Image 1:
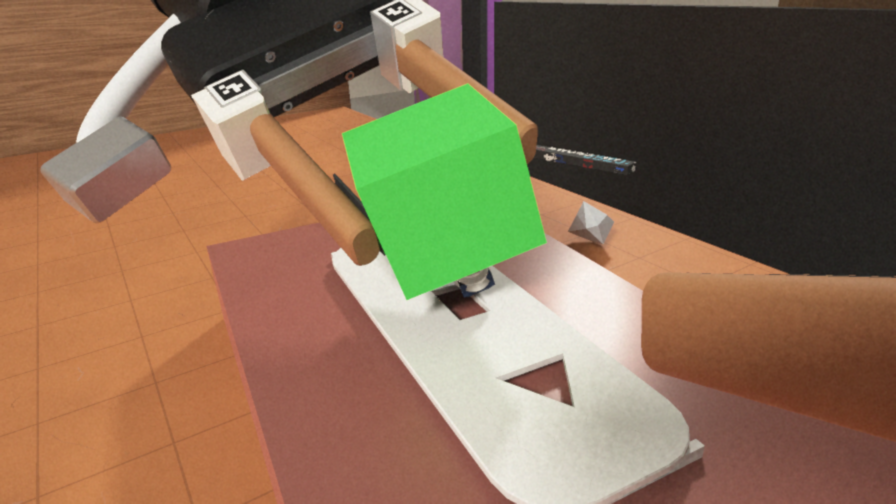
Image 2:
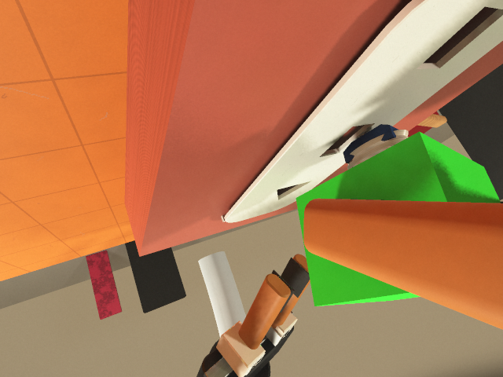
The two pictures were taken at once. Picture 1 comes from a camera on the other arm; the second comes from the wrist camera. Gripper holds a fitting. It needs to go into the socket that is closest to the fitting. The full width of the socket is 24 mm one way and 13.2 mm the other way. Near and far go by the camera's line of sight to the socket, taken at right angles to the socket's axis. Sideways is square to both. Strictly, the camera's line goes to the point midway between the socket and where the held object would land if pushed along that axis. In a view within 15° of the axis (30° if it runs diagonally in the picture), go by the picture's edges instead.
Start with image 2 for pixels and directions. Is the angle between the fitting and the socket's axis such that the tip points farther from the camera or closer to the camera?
Farther
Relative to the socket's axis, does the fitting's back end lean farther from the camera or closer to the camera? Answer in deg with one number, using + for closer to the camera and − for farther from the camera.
14.0
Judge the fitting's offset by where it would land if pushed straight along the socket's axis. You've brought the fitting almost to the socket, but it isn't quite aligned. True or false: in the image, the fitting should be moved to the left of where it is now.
True
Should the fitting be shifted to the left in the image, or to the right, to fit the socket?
It should be shifted to the left.
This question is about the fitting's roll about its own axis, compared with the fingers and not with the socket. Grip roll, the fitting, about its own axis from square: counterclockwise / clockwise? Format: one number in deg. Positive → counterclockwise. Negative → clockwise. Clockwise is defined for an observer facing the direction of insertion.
-20.0
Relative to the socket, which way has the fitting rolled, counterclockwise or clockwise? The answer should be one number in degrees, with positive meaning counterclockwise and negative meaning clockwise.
-14.1
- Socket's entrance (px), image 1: (460, 300)
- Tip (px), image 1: (474, 282)
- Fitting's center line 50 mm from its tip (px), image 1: (435, 175)
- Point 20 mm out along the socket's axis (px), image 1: (459, 254)
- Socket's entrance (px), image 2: (345, 141)
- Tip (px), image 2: (371, 136)
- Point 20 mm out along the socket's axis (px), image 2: (366, 179)
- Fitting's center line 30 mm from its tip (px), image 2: (390, 197)
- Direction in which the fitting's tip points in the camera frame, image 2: [-0.10, -0.91, 0.41]
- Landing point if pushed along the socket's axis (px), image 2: (368, 131)
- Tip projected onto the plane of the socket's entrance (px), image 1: (474, 288)
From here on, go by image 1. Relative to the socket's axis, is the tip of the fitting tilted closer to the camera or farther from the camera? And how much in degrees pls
Farther, 8.2 degrees
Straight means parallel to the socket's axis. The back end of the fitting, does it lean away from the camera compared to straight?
No
